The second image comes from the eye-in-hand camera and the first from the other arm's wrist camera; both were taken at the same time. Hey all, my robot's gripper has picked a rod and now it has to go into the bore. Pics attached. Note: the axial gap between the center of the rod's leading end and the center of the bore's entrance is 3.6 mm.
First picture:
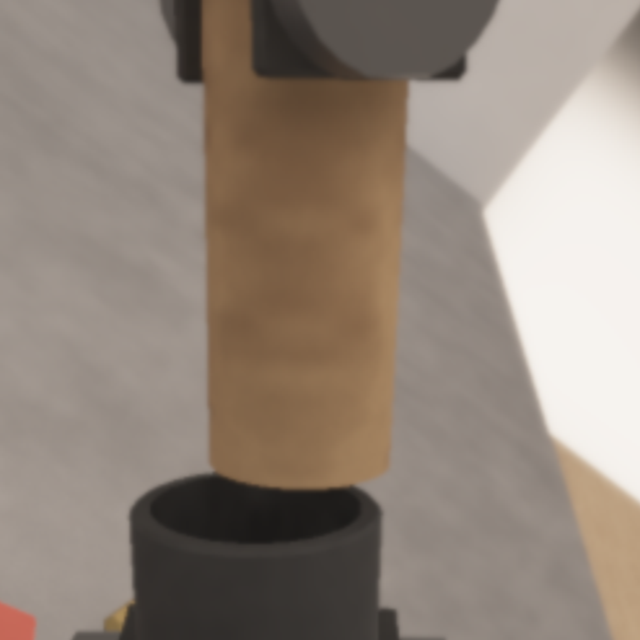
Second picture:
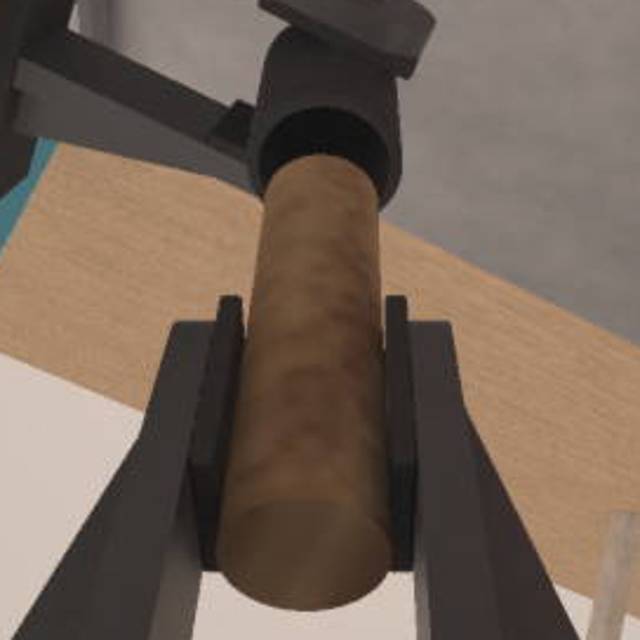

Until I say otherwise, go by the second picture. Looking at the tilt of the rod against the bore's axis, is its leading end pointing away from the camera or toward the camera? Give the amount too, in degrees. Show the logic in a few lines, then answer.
If it were straight, the rod would be seen about 32° from end-on
It's seen about 32° from end-on
Its rear end leans 32 - 32 = 0°
Answer: 0°
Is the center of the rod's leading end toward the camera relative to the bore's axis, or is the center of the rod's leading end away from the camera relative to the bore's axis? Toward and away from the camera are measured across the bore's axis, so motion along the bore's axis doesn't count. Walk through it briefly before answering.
The second picture: leading end at (321, 204), bore at (324, 166)
The first picture: leading end at (299, 460), bore at (256, 505)
Let g be the gap along the axis, d the offset away from the second picture's camera, and s the offset to the right in the second picture
s ≈ -0.1 mm
In the second picture it looks 4.9 mm out along the axis: 0.49 g + 0.87 d = 4.9
In the first picture it looks 3.7 mm out along the axis: 0.94 g + 0.09 d + 0.32 s = 3.7
Solving: g = 3.6 mm, d = 3.6 mm
Answer: Away
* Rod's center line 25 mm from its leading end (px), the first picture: (305, 131)
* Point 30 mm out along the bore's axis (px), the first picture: (253, 110)
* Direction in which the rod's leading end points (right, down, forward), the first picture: [-0.02, 0.92, 0.38]
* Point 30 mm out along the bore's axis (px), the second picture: (316, 304)
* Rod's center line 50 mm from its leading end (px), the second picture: (306, 503)
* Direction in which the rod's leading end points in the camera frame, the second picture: [0.00, -0.57, 0.82]
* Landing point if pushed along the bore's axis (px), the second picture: (322, 190)
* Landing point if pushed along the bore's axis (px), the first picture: (299, 501)
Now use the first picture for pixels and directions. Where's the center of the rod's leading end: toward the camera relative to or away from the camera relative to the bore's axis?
Away
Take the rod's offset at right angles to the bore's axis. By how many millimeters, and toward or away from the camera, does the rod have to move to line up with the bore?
1.0 mm toward the camera.
